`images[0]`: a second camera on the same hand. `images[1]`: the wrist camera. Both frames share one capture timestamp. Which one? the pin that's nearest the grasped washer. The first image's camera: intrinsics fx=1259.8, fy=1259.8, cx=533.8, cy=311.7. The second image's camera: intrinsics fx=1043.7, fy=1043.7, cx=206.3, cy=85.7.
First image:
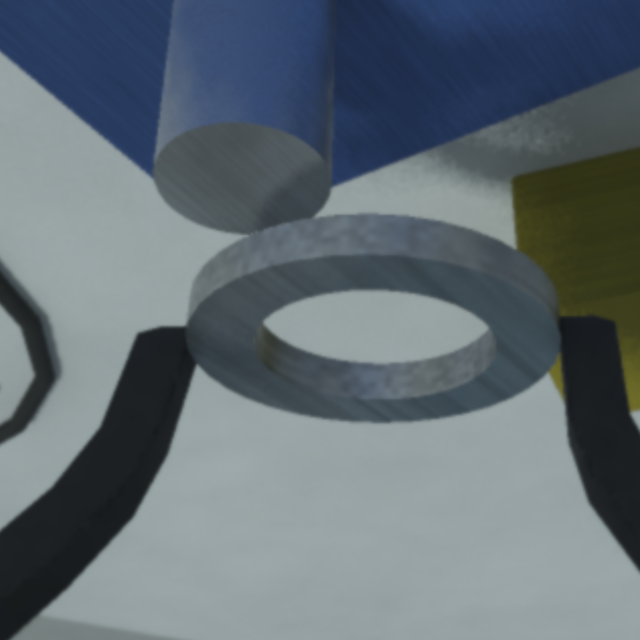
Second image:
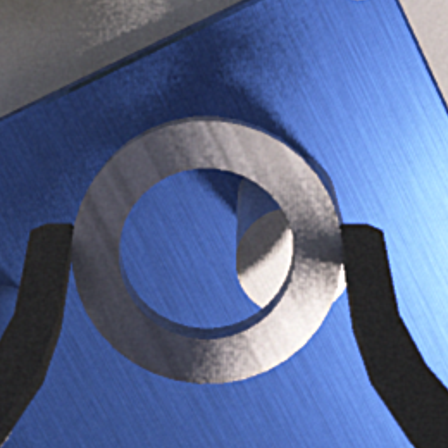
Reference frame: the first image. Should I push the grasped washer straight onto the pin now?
Not yet. Tilt the grasped washer's tail end 6 degrees nearer to the camera, pivoting on its leading end. Move the grasped washer 1.49 cm to the left and 0.56 cm nearer to the camera. Then push it straight on.

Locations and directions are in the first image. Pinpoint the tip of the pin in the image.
x=243, y=181

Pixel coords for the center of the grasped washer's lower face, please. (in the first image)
x=377, y=311

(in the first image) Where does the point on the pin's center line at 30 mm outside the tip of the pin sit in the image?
x=227, y=421

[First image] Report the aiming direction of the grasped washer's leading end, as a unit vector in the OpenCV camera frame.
[-0.04, -0.88, 0.47]

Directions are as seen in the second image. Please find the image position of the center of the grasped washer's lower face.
x=206, y=245

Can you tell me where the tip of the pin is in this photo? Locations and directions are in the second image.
x=293, y=262

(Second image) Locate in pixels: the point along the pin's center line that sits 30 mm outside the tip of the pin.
x=303, y=347

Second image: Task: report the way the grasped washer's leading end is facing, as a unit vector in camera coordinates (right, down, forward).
[0.00, -0.13, 0.99]

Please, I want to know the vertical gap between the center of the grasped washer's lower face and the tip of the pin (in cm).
1.28

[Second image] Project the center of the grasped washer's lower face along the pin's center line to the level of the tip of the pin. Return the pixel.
x=209, y=216

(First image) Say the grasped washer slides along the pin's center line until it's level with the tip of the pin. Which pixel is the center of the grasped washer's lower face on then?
x=376, y=219
